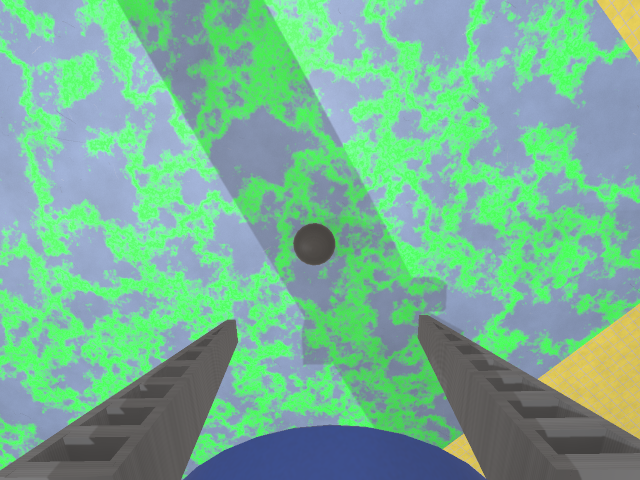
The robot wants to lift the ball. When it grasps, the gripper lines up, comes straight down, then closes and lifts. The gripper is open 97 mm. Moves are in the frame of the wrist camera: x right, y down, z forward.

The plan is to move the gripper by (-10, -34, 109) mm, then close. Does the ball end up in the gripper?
No

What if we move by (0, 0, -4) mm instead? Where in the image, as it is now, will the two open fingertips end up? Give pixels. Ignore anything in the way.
(234, 334) and (420, 329)

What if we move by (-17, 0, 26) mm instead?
(223, 316) and (375, 312)

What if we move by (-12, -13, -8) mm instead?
(208, 310) and (400, 306)

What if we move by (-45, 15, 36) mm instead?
(186, 334) and (330, 331)

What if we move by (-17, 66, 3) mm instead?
(206, 449) and (384, 446)

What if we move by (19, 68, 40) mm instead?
(282, 408) and (423, 406)

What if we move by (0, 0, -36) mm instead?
(209, 361) and (451, 356)

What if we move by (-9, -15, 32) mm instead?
(238, 291) and (386, 287)
